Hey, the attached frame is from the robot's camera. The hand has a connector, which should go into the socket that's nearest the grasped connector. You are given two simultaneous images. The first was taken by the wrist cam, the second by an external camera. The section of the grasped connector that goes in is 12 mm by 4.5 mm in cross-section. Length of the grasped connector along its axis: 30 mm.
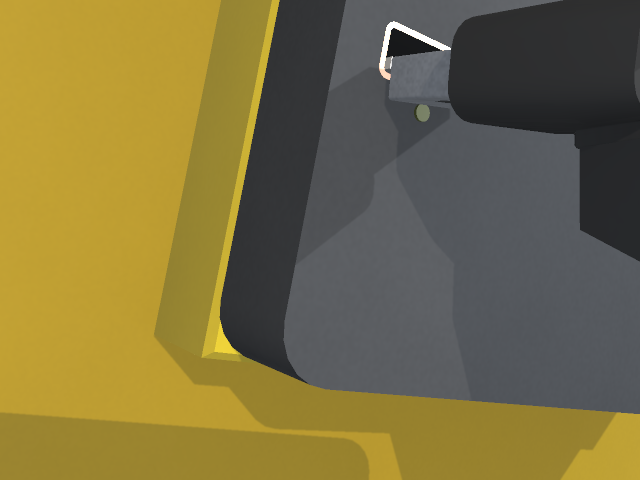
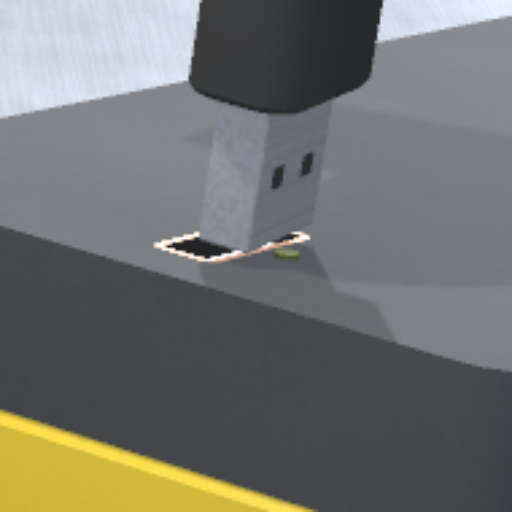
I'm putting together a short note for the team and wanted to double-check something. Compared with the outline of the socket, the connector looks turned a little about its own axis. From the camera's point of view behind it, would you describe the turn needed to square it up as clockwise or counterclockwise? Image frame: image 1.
Clockwise
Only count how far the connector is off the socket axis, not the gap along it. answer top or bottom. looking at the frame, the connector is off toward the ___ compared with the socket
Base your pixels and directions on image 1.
bottom
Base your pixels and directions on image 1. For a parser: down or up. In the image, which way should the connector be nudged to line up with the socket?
up
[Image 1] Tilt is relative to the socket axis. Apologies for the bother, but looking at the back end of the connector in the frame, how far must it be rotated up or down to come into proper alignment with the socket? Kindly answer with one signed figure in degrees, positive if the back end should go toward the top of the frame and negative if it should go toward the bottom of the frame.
+4°
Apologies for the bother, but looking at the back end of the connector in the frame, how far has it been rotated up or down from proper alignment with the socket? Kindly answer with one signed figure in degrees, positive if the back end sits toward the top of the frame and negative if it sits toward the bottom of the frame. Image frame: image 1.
-4°
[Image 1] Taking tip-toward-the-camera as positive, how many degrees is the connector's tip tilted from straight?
-2 degrees
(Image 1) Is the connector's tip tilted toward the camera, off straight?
No.
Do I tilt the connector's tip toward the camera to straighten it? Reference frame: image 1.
Yes.
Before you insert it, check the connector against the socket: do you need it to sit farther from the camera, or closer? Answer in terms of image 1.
Farther
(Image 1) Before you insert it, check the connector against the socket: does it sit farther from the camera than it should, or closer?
Closer
